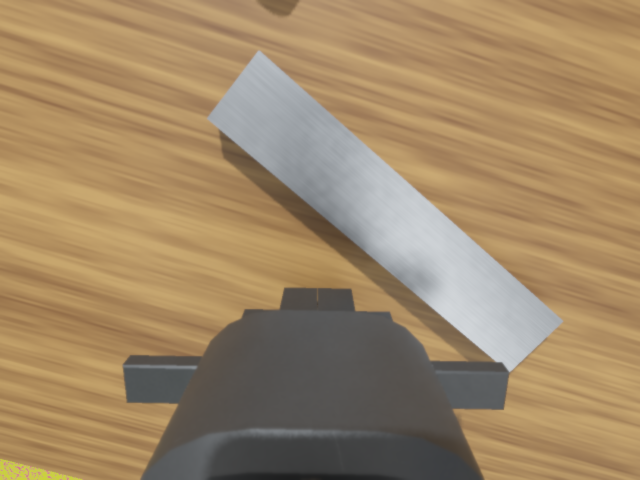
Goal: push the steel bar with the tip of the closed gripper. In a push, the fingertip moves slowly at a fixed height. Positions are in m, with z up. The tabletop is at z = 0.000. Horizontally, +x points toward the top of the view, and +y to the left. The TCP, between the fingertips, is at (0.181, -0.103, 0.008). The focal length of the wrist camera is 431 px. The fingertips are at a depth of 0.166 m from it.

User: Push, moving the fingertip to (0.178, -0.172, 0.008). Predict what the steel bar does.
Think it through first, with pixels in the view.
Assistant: The push goes from (317, 307) to (496, 315).
In the view, it goes mostly right.
The center of mass is at (391, 221).
The push's line passes below the center of mass.
Pushing right, below the center of mass, turns it counterclockwise.
Answer: It slides, and turns counterclockwise by about 15° (seen from above).
